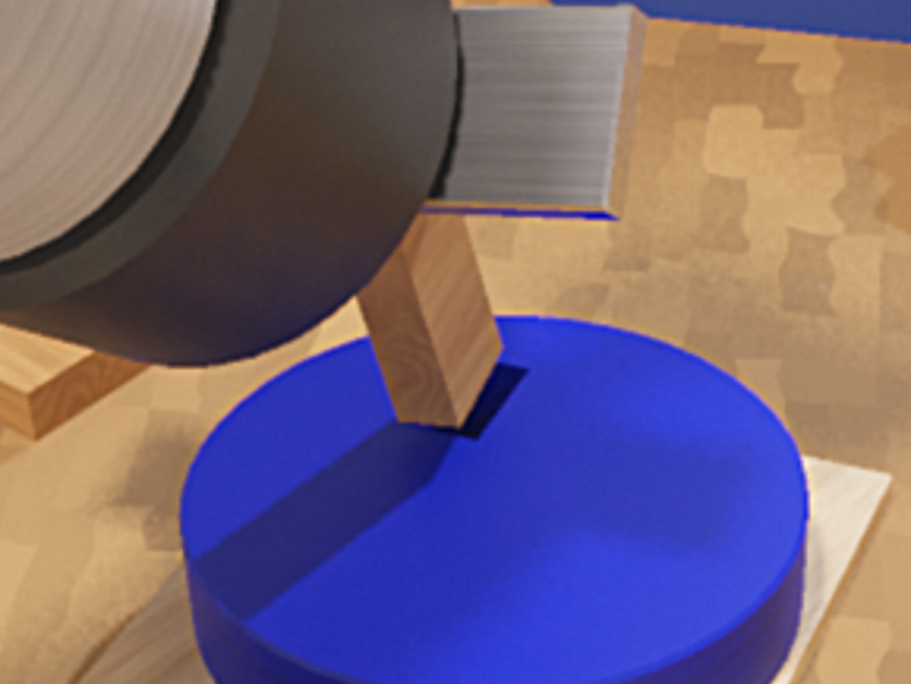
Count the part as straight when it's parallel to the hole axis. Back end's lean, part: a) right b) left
b
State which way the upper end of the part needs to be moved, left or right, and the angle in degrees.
Right, 12 degrees
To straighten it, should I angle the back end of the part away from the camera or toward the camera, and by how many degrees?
Away from the camera, 4 degrees
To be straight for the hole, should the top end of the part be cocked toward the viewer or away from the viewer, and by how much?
Away from the viewer, 4°
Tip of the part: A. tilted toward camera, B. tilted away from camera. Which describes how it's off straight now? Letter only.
B
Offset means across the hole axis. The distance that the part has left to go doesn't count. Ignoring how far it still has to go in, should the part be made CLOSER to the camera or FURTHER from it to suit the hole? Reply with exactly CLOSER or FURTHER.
FURTHER
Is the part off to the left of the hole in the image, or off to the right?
It's off to the left.
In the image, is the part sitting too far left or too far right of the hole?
Left
